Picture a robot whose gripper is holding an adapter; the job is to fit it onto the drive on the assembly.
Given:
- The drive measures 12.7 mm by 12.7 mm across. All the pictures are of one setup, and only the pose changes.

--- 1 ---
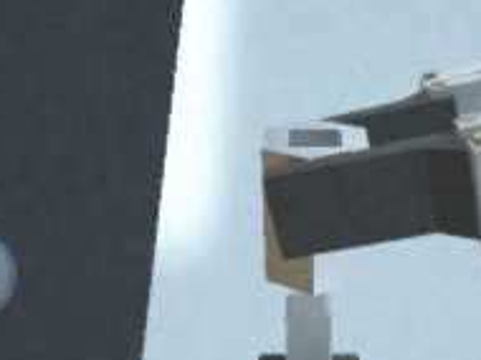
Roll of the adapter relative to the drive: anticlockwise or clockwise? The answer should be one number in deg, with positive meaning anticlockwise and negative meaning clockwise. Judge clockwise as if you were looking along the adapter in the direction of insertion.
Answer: -1
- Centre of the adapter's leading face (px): (314, 267)
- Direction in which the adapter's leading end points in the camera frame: [0.00, 0.89, 0.46]

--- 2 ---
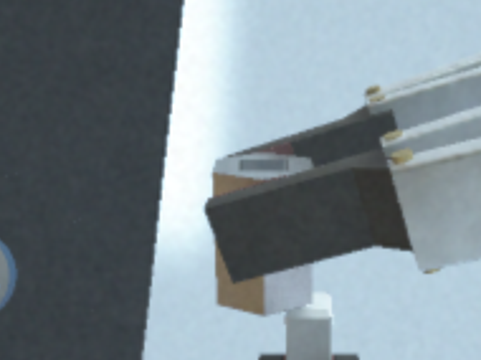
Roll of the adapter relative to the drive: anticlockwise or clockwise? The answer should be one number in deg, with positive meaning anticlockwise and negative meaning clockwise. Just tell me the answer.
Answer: 3
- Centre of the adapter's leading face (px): (265, 293)
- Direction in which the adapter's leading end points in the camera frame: [-0.01, 0.94, 0.33]

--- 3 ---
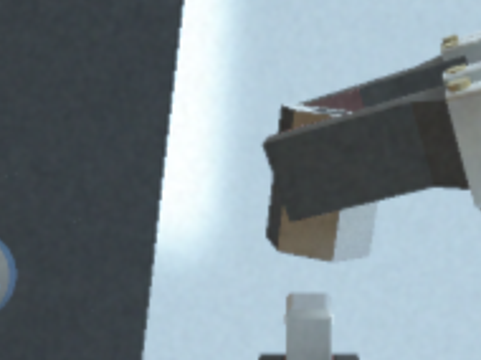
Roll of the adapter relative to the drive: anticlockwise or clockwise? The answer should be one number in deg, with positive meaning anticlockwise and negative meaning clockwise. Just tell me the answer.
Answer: 15
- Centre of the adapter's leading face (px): (316, 247)
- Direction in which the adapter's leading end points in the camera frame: [-0.13, 0.96, 0.23]

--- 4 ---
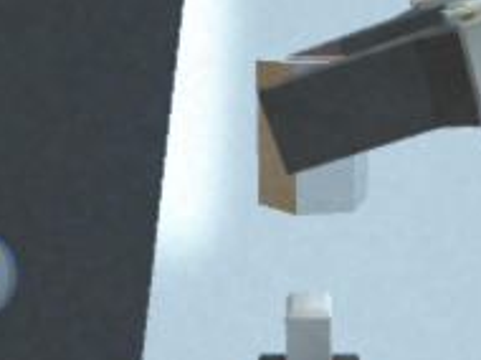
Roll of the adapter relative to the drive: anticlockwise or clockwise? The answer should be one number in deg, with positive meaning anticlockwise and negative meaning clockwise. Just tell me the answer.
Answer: -18
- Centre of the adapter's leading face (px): (313, 202)
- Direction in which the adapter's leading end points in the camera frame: [0.00, 0.96, 0.29]

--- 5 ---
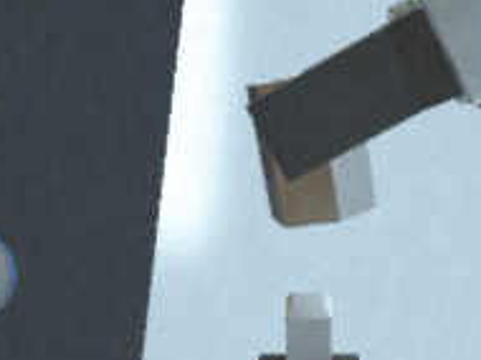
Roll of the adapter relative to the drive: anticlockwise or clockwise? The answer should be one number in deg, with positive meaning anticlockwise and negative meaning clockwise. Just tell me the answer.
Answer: 17
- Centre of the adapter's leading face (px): (323, 213)
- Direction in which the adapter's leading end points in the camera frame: [0.18, 0.95, 0.25]

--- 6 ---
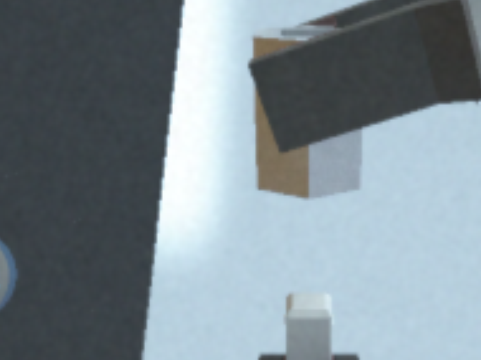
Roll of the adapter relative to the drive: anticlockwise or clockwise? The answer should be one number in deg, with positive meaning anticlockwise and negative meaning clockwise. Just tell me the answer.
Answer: 0
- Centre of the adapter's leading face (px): (308, 180)
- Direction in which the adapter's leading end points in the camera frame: [0.00, 0.92, 0.39]

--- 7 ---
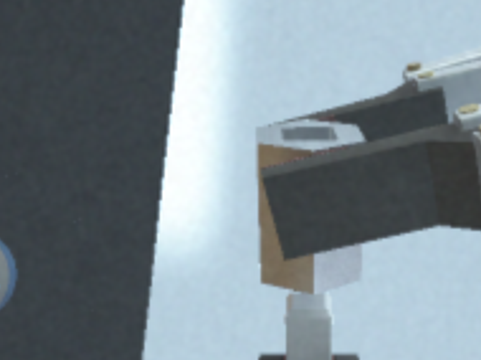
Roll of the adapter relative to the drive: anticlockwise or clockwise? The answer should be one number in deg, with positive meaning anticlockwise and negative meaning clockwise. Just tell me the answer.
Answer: 5
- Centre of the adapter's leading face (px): (308, 269)
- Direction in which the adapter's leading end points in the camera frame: [0.00, 0.92, 0.39]

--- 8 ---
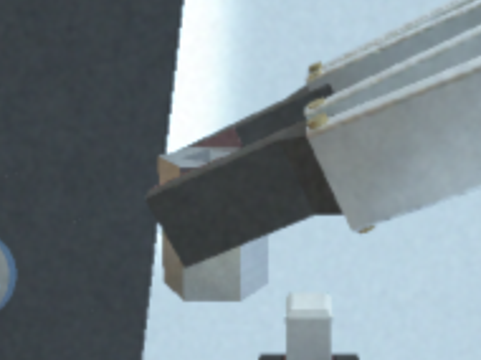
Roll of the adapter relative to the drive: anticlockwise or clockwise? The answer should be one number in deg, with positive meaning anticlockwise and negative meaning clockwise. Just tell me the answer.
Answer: -27
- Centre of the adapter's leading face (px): (215, 283)
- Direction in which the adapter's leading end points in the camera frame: [-0.03, 0.95, 0.32]
